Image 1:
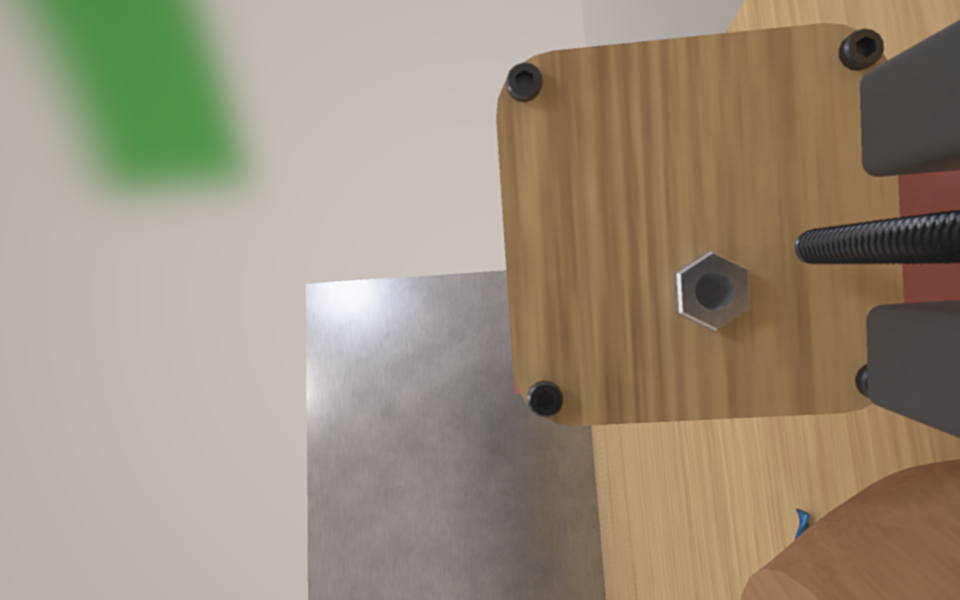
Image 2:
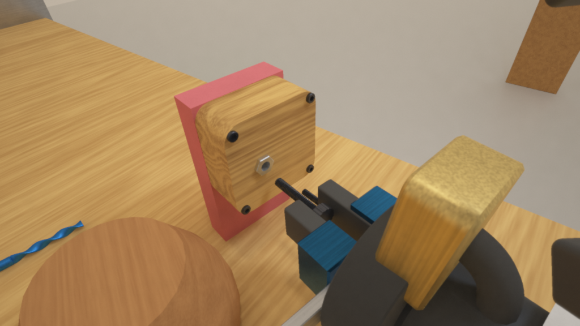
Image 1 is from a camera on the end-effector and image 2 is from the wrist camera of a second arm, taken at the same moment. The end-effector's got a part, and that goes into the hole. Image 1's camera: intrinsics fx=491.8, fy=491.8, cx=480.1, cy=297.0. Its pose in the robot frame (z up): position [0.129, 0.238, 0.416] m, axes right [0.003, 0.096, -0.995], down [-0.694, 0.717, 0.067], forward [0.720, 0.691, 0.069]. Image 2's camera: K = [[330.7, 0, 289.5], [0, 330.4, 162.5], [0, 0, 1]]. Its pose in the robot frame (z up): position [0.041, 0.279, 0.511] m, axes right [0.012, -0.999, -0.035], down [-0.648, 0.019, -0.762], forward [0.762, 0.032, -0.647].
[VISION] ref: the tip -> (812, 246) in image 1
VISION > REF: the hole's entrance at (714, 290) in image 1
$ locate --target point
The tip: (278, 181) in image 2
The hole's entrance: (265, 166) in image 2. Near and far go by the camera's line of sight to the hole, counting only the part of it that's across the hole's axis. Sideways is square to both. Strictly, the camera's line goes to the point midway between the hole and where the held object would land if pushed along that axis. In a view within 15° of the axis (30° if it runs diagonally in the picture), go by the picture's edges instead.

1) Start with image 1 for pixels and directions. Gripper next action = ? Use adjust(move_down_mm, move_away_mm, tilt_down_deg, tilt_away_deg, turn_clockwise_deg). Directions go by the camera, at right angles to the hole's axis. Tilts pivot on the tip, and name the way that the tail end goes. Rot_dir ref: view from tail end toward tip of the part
adjust(6.5, -14.7, -2, 1, 0)
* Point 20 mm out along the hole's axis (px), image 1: (776, 293)
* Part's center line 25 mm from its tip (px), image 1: (940, 237)
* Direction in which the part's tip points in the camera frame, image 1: [0.09, -0.06, 0.99]
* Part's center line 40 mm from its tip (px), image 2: (322, 216)
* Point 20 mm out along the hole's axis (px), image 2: (287, 182)
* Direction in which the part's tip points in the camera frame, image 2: [-0.64, -0.46, 0.61]
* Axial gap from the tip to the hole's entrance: 2.8 mm
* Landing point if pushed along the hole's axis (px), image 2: (275, 179)
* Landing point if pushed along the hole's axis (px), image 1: (802, 247)
